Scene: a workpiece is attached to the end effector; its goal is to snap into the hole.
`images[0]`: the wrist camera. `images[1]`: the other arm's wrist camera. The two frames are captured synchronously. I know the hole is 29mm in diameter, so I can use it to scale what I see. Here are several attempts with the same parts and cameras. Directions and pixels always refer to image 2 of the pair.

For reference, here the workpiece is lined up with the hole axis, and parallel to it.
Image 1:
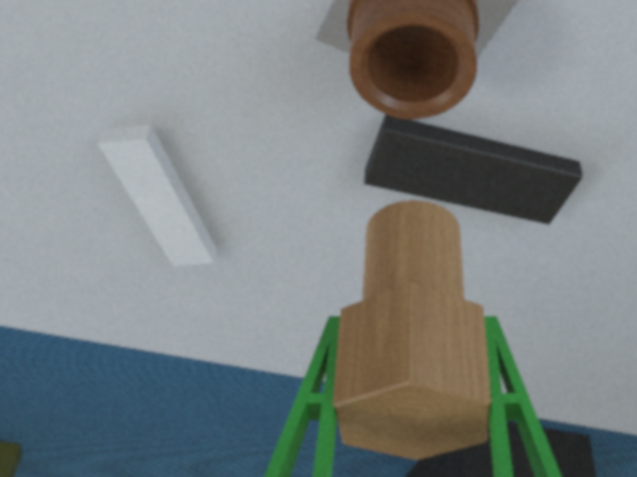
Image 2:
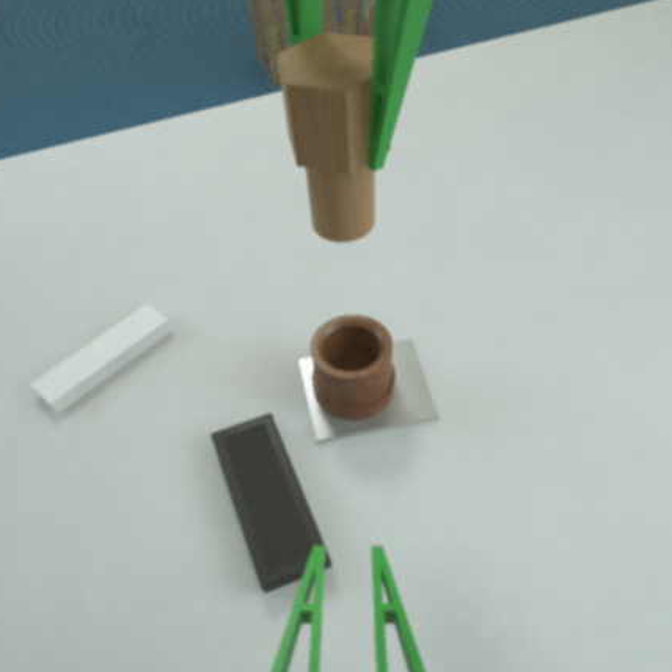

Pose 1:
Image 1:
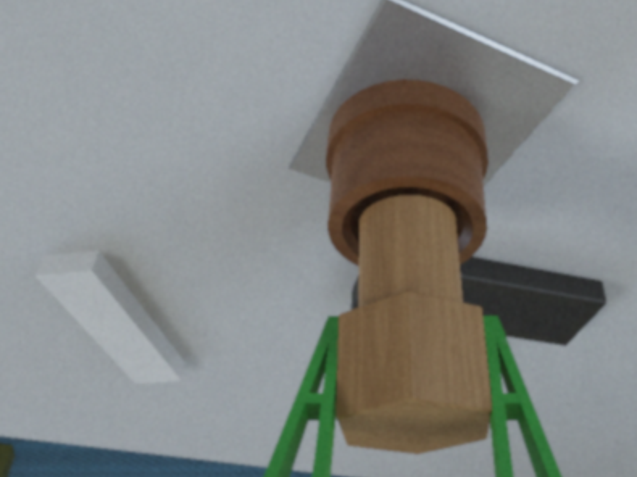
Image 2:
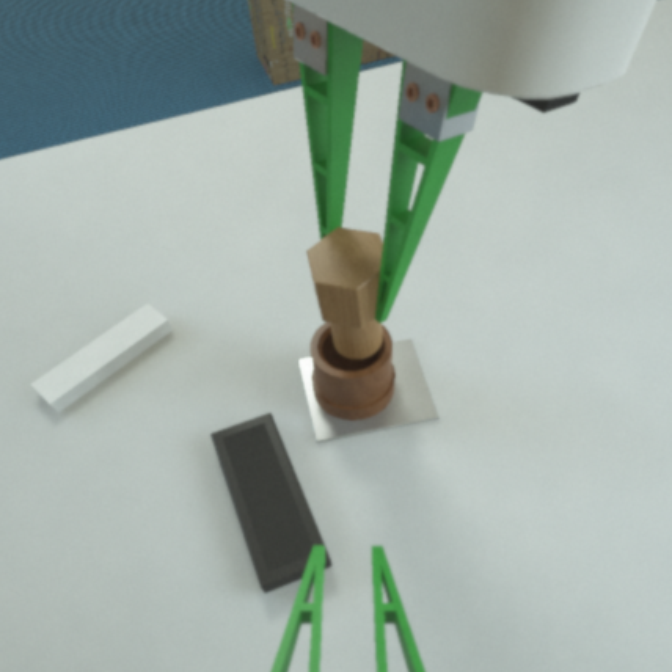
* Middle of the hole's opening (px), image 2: [351, 345]

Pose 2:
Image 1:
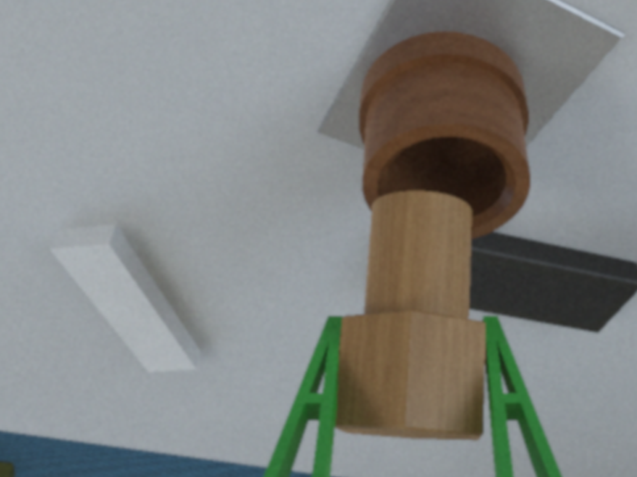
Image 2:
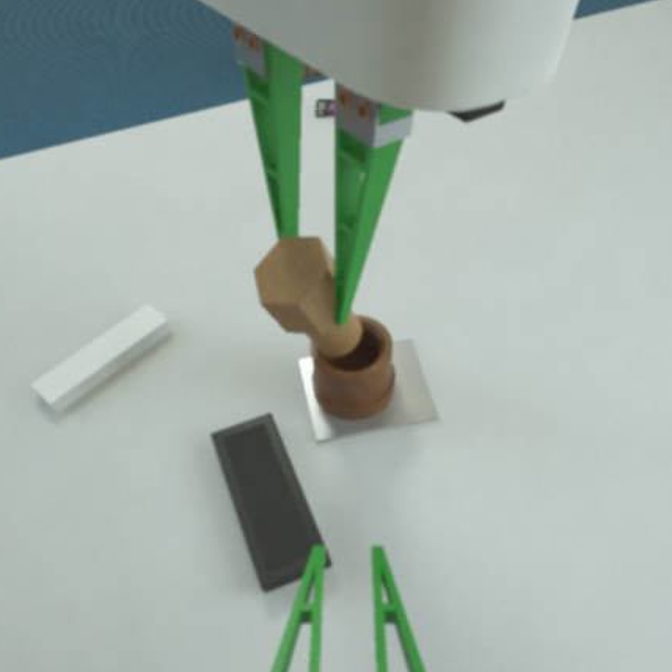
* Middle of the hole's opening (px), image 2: [351, 345]

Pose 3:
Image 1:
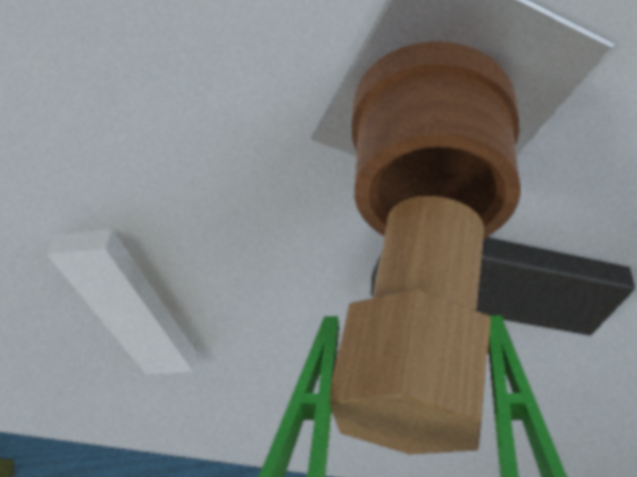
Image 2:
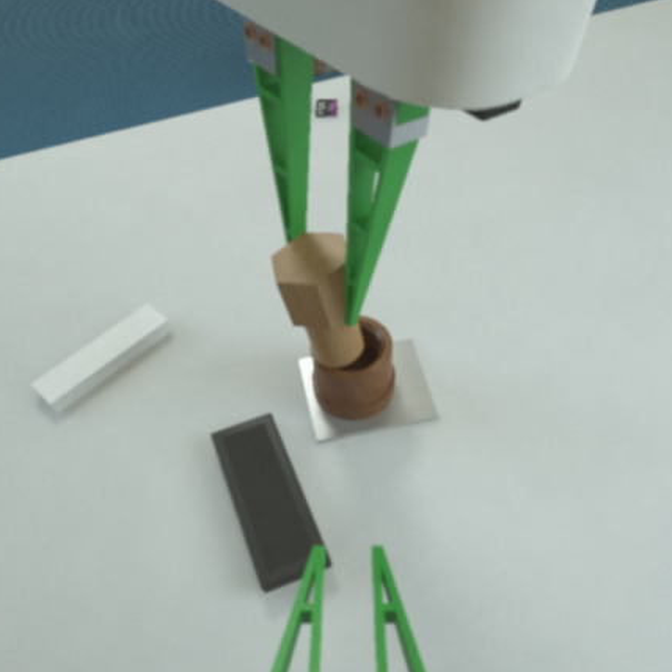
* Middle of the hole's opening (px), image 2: [351, 345]
